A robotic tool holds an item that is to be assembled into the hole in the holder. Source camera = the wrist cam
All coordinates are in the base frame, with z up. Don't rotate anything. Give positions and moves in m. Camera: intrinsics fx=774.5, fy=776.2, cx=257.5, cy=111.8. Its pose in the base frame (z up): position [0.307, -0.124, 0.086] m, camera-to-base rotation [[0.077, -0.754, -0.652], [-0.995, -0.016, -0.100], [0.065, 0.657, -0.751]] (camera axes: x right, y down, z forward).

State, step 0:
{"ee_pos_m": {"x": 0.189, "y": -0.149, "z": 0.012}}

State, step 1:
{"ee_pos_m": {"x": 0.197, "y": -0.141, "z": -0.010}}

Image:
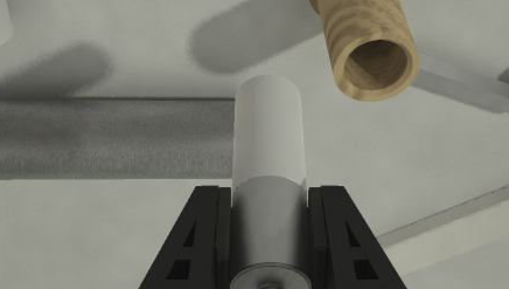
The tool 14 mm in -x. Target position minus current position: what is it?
{"x": -0.014, "y": 0.000, "z": 0.000}

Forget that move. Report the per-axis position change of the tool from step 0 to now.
{"x": 0.008, "y": 0.008, "z": -0.022}

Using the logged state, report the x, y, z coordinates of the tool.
{"x": 0.197, "y": -0.141, "z": -0.010}
